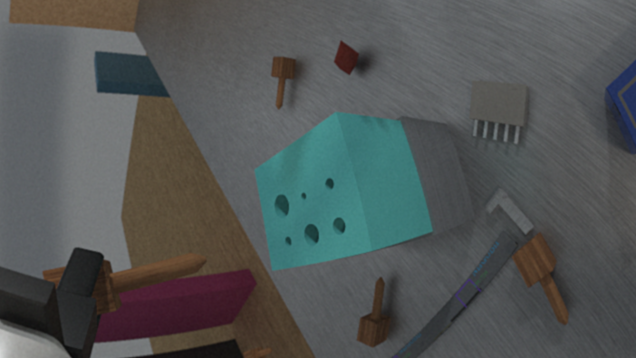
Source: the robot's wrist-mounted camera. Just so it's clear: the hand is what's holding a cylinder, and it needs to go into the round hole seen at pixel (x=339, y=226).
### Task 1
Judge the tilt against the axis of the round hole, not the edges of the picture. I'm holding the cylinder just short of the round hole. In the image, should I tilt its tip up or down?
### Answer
Down
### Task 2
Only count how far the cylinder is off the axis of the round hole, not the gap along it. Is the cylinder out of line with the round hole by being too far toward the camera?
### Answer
No
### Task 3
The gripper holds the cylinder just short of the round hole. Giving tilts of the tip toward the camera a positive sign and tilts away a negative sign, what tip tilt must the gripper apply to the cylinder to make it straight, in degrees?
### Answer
-14.0°
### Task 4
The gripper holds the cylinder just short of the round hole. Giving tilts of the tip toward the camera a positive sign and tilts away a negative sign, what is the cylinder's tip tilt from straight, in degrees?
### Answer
+14.0°
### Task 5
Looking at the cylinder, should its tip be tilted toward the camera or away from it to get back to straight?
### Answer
away
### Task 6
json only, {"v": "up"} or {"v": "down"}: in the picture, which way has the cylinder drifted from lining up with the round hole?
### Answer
{"v": "down"}
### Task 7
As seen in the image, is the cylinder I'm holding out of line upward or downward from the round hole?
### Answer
downward
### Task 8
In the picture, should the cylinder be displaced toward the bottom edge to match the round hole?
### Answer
No
